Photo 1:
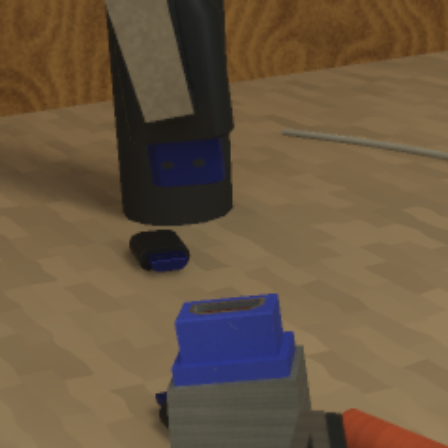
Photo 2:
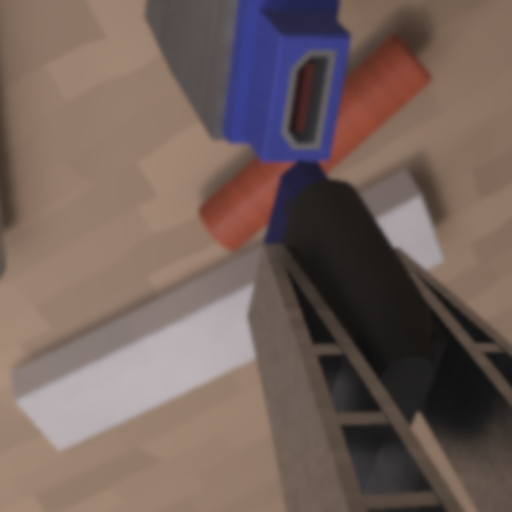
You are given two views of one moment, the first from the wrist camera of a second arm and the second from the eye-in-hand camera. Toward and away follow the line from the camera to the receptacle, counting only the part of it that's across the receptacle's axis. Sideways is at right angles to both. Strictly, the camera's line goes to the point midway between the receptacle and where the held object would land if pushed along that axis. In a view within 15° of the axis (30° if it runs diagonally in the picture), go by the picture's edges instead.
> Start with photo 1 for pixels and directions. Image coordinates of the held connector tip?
(188, 182)
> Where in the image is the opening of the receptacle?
(226, 306)
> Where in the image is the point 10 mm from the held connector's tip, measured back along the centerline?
(181, 131)
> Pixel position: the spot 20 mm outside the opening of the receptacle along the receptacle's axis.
(212, 216)
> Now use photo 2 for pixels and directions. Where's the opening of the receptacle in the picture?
(307, 100)
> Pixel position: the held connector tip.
(287, 208)
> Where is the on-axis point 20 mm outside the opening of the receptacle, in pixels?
(357, 166)
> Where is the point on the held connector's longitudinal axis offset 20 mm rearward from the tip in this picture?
(341, 308)
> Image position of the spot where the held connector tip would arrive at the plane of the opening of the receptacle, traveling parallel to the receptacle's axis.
(216, 97)
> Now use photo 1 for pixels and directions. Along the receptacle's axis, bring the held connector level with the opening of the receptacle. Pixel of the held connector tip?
(213, 332)
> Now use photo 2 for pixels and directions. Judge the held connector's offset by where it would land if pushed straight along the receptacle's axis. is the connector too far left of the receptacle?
yes
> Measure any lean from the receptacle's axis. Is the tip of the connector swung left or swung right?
It's swung right.
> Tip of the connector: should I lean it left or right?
Left.
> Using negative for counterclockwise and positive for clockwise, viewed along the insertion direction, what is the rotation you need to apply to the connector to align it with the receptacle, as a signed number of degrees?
-3°
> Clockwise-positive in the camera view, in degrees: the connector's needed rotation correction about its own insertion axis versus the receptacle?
-3°
